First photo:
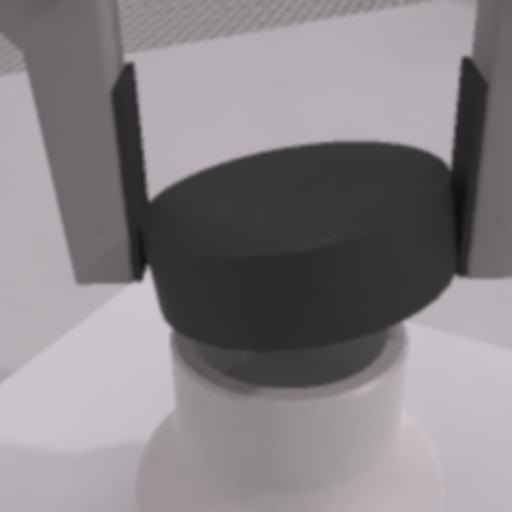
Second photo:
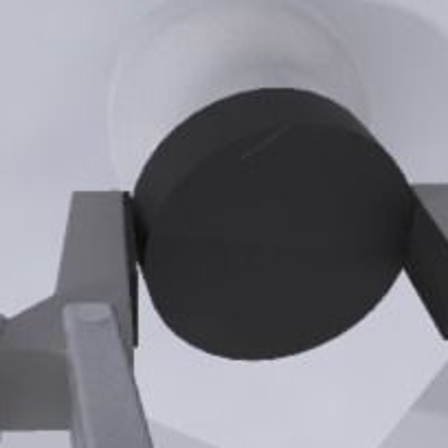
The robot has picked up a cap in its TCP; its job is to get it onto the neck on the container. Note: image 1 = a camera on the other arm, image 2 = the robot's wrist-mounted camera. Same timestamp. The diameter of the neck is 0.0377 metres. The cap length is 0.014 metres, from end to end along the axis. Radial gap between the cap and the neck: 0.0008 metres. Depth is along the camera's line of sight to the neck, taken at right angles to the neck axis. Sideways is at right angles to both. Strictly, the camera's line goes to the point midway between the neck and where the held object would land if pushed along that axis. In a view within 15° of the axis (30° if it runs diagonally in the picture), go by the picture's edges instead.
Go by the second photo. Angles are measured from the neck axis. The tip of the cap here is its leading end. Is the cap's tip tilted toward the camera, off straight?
Yes.

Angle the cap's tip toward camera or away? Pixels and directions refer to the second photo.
away

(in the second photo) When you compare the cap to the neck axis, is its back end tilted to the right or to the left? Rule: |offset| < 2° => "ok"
Right

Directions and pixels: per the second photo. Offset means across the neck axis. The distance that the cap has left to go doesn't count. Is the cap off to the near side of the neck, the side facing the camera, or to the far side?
near

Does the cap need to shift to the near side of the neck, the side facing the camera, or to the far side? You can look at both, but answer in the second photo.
far

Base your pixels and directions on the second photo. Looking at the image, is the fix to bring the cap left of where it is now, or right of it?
The fix is to bring it right.

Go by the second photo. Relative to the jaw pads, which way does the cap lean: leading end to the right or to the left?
Left
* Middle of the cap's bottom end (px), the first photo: (306, 276)
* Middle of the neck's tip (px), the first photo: (289, 329)
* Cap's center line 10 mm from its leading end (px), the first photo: (296, 214)
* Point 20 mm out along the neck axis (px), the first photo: (289, 214)
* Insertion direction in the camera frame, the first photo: [0.00, 0.83, 0.55]
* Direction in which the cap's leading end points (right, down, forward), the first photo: [0.16, 0.87, 0.46]
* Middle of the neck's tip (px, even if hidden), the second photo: (261, 193)
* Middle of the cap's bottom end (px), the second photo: (256, 208)
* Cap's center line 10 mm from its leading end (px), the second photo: (274, 239)
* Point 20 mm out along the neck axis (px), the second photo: (279, 243)
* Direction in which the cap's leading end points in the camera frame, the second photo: [-0.17, -0.54, 0.82]
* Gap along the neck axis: 10.6 mm
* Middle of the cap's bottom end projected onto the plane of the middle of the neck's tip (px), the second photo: (248, 183)
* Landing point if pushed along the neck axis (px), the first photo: (305, 335)

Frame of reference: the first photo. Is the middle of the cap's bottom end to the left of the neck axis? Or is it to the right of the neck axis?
Right

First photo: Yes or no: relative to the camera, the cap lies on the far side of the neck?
No

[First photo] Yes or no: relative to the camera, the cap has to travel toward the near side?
No
